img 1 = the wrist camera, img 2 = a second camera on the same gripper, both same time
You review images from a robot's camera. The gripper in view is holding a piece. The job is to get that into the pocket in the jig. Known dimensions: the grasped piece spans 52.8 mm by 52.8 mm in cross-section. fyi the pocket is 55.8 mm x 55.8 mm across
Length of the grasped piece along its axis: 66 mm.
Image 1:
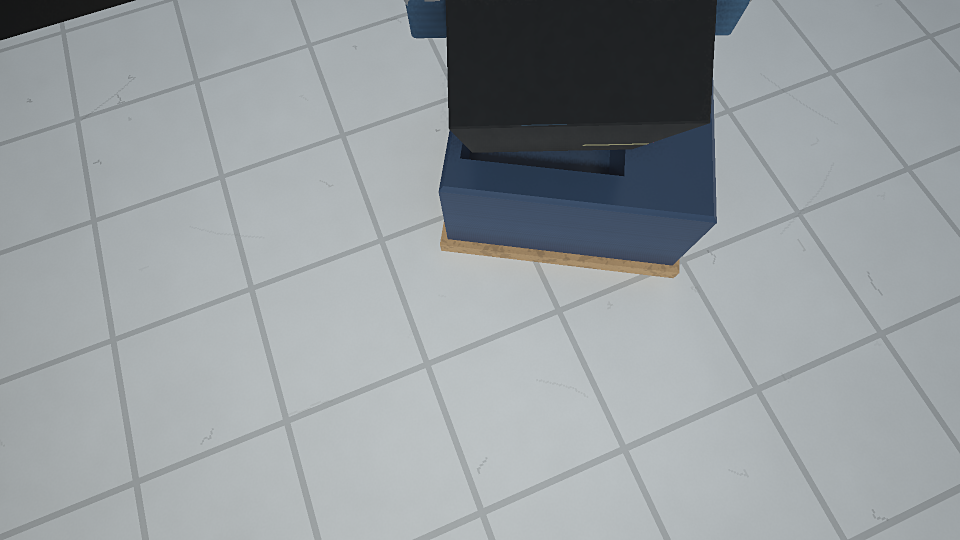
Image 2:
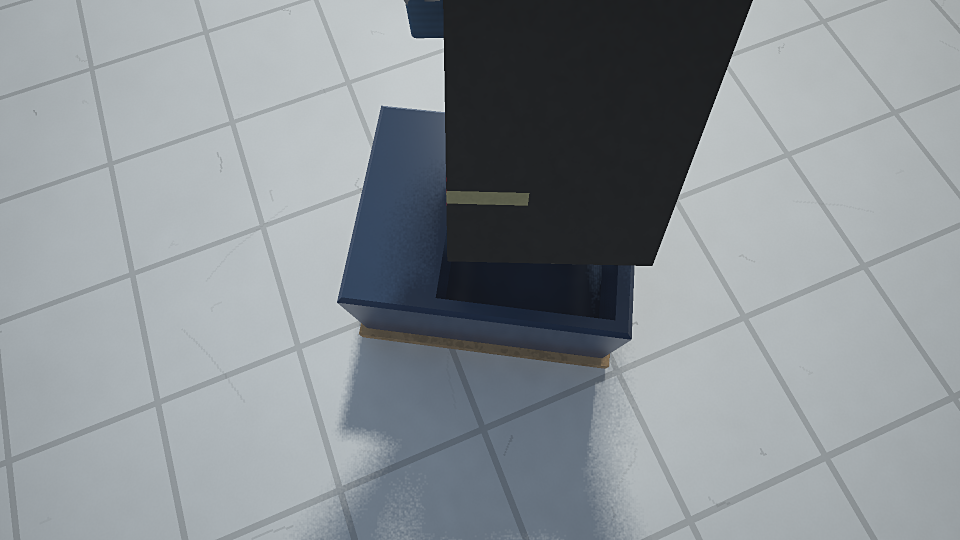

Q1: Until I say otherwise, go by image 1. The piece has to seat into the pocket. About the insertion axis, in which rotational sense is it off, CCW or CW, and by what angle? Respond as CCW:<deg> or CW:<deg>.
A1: CCW:7

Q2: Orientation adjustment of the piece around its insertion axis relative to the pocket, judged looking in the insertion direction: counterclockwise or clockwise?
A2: clockwise

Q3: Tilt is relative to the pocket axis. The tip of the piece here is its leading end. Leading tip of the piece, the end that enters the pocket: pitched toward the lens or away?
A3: Away

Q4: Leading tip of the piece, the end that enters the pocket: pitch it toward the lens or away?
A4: Toward the lens

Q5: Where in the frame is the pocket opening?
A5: [548, 99]

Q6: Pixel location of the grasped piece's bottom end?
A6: [551, 68]

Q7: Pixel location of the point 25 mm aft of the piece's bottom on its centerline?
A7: [559, 46]

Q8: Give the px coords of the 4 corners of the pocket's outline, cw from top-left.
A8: [481, 31], [629, 44], [624, 176], [459, 158]

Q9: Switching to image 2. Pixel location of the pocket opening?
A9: [533, 226]

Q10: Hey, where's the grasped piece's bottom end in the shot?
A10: [540, 203]

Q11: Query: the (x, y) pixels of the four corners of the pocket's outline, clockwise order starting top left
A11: [460, 142], [623, 160], [615, 320], [435, 298]

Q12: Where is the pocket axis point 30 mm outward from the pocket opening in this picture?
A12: [543, 182]

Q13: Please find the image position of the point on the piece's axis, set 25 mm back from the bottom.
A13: [552, 125]

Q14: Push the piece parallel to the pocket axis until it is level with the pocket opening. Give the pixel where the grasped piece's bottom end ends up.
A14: [535, 224]

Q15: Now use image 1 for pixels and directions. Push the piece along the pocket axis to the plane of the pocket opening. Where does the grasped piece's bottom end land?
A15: [546, 100]
